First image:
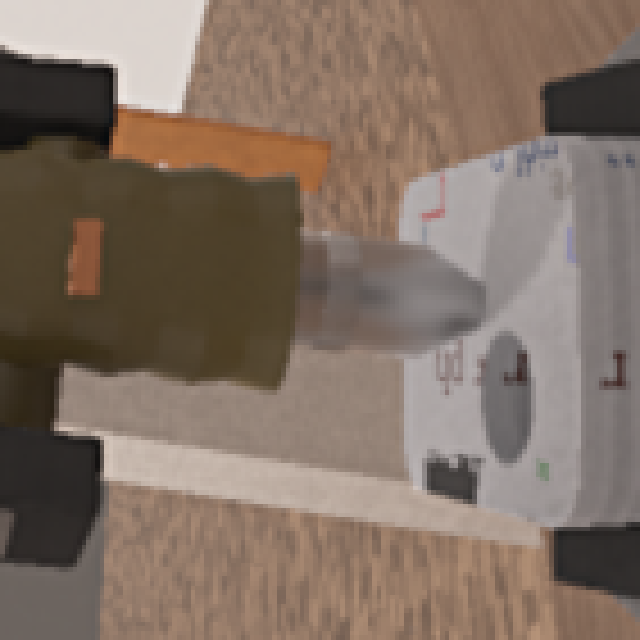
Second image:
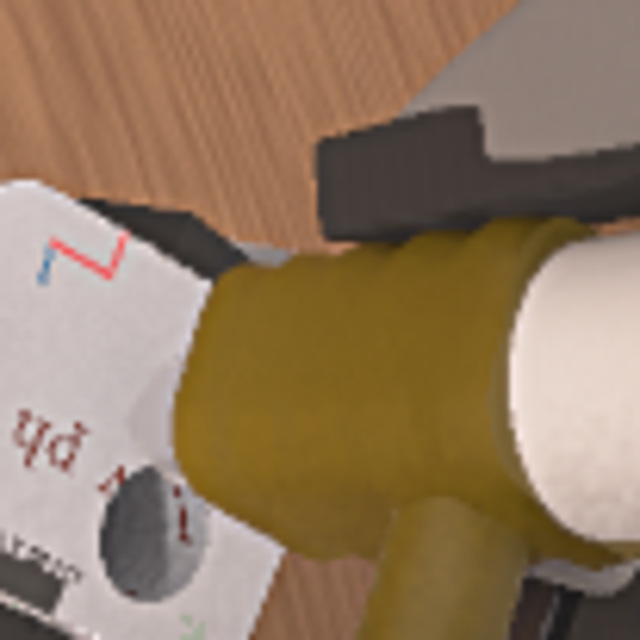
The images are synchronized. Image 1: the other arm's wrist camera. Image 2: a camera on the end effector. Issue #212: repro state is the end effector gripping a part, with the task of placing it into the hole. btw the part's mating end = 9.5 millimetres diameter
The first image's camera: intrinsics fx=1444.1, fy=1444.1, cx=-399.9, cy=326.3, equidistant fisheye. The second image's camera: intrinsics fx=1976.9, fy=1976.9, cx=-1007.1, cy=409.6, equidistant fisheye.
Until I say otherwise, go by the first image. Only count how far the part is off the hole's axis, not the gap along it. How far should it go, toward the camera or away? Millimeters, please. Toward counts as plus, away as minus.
+4.7 mm
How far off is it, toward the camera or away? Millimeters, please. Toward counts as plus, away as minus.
-4.7 mm
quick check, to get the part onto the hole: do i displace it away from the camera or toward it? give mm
toward the camera, 4.7 mm
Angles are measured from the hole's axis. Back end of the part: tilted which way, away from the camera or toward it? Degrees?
Away from the camera, 2.6°
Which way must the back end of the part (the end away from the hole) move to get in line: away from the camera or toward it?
Toward it
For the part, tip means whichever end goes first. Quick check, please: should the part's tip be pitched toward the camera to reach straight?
No
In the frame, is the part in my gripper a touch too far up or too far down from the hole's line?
up
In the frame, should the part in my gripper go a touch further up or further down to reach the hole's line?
down
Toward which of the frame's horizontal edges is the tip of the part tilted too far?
Toward the bottom edge
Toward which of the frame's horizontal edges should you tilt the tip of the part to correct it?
Toward the top edge
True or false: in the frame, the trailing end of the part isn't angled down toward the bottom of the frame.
True
